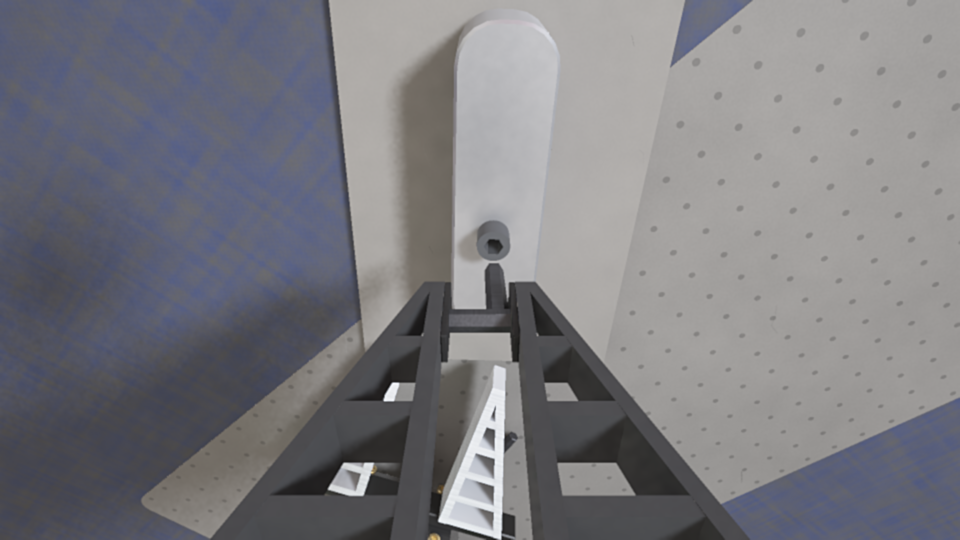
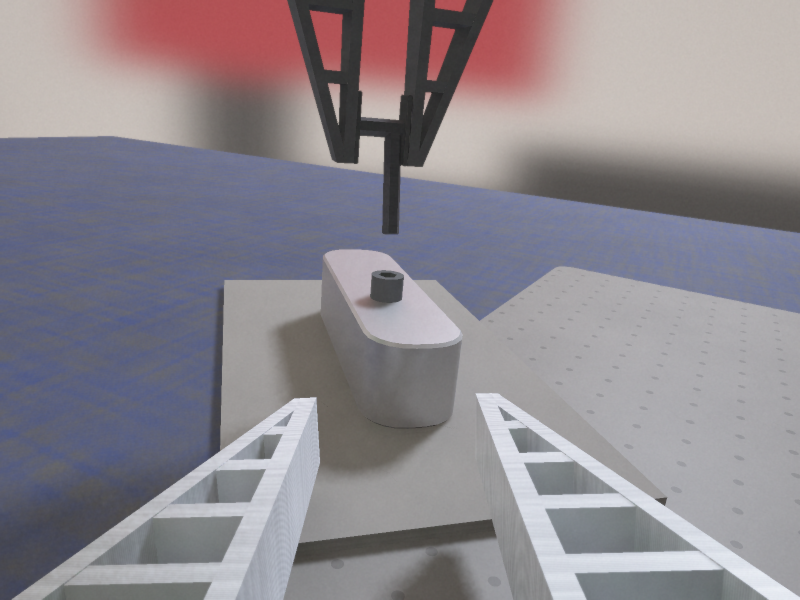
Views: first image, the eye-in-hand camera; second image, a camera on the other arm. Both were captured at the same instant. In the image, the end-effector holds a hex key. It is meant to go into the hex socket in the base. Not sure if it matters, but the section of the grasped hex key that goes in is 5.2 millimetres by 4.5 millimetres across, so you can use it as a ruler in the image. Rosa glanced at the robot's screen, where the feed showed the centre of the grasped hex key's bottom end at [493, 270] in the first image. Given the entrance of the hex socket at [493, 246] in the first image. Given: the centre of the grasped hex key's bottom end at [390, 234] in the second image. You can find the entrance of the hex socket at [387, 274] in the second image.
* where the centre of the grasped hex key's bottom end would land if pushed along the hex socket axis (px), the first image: [492, 247]
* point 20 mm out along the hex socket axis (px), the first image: [495, 285]
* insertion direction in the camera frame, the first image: [0.00, -0.54, 0.84]
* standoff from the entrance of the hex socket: 12.5 mm
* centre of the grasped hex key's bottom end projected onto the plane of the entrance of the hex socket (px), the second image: [387, 274]
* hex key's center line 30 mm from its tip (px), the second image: [393, 129]
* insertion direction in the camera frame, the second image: [-0.08, 0.94, 0.32]
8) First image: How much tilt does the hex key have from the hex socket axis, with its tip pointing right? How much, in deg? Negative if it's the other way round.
-1
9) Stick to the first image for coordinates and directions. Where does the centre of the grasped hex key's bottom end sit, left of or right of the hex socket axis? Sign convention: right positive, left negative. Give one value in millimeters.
-0.2
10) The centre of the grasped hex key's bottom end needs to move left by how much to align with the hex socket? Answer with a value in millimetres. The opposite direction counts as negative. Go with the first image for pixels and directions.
-0.2
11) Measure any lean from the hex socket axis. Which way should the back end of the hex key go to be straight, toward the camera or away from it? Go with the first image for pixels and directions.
Away from the camera, by 11°.
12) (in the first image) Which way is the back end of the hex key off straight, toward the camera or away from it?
Toward the camera, by 11°.
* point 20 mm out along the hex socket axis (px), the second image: [393, 208]
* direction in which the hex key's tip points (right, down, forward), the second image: [-0.03, 0.99, 0.14]
